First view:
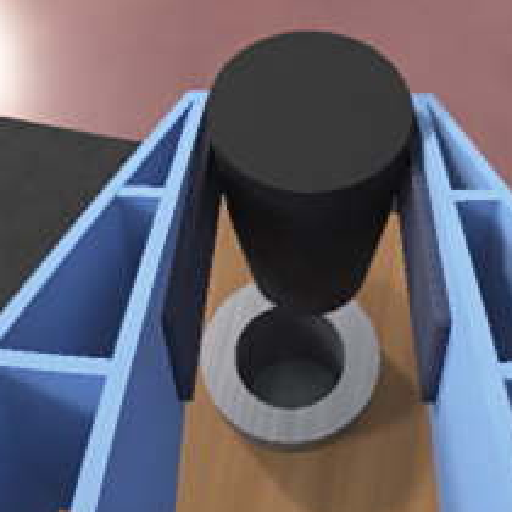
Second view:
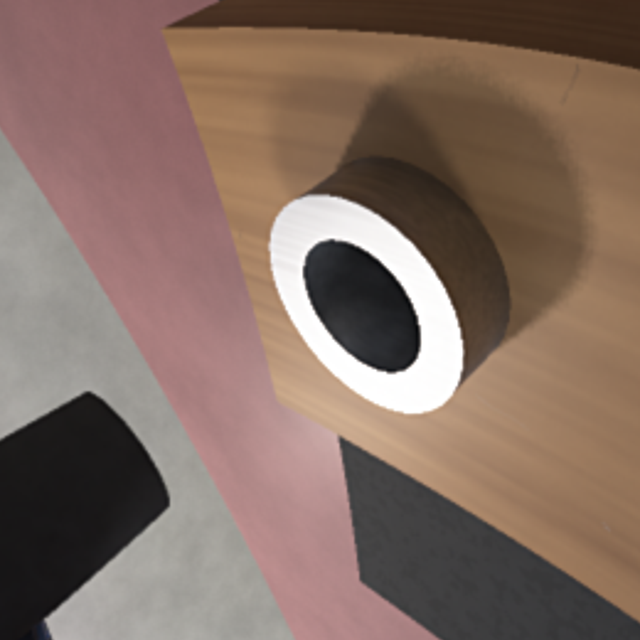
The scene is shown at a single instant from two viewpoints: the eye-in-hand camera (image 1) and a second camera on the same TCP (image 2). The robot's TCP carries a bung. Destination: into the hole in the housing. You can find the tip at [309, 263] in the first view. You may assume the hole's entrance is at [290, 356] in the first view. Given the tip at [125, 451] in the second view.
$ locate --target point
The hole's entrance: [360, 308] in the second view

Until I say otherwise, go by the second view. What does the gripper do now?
Swing the bung's back end 2.6 degrees toward the camera, pivoting on its tip. Shift the bung 5 mm down in the image. Then guide it straight in.
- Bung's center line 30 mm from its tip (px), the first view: [309, 153]
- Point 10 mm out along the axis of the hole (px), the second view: [317, 344]
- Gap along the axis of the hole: 42 mm
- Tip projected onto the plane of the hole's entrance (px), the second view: [339, 282]
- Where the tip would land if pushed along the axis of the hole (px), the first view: [309, 344]
